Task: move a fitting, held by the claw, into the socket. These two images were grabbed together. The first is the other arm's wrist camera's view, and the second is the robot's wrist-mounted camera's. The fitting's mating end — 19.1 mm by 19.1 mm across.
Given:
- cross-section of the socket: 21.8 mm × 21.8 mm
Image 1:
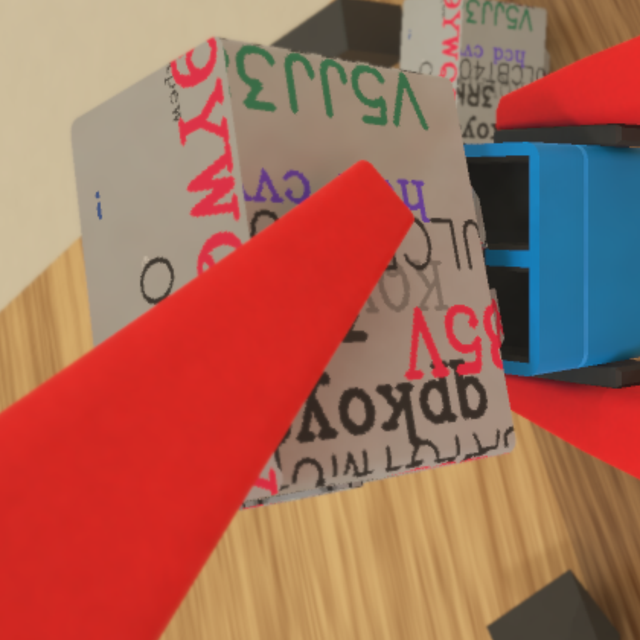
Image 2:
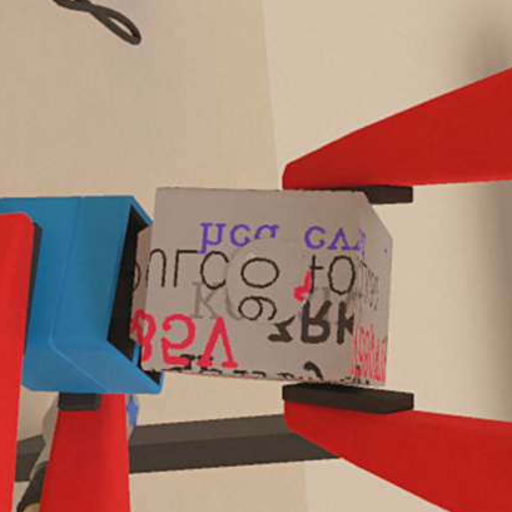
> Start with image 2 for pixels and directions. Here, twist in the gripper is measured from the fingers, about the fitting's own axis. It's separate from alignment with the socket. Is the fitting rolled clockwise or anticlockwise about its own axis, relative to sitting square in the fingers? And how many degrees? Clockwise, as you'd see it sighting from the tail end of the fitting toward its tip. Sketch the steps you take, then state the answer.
Across its tip, its midline runs from (148, 340) to (156, 241)
Square in the fingers, that would run from (150, 340) to (153, 241)
So it's rolled about 9° clockwise
Final answer: Clockwise, 9°

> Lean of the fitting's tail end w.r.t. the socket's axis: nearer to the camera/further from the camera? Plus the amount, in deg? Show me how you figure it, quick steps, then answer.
If it were straight, the fitting would be seen about 68° from end-on
It's seen about 70° from end-on
Its tail end leans 70 - 68 = 2° further from the camera, so its tip points nearer to the camera
Final answer: Further, 2°

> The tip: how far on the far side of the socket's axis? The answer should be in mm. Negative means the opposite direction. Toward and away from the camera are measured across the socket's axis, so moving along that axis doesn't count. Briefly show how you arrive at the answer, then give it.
Image 2: tip at (152, 290), socket at (145, 298)
Image 1: tip at (441, 284), socket at (455, 256)
Let g be the gap along the axis, d the offset away from image 2's camera, and s the offset downward in image 2
s ≈ -1.2 mm
In image 2 it looks 1.0 mm out along the axis: 0.92 g + 0.38 d = 1.0
In image 1 it looks 3.2 mm across the axis (down is positive): -0.95 d - 0.32 s = 3.2
Solving: g = 2.3 mm, d = -3.0 mm
Final answer: -3.0

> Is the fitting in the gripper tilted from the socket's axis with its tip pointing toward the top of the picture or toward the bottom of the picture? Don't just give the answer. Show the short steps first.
Tip at (152, 290)
30 mm back along its center line: (336, 298)
If it were straight, that would be at (335, 291)
The difference has a component of 7.5 px toward the bottom of the picture
At about 6.47 px/mm, that's 7.5 / 6.47 = 1.2 mm
Its tail end leans asin(1.2 / 30) = 2° that way, so its tip points toward the top of the picture
Final answer: Up

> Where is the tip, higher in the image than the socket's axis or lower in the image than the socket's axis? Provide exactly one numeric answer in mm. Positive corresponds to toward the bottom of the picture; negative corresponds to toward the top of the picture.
-1.2

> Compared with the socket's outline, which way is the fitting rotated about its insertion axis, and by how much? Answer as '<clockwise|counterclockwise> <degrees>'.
counterclockwise 16

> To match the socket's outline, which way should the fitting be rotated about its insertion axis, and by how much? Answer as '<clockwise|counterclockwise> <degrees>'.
clockwise 16
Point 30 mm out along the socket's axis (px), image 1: (237, 267)
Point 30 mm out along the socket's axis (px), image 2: (324, 298)
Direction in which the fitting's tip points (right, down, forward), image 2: [-0.98, -0.04, 0.17]
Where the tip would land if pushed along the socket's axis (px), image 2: (138, 290)
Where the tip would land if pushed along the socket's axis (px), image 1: (455, 283)

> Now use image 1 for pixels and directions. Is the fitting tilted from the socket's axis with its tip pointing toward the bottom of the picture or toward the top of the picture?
Down
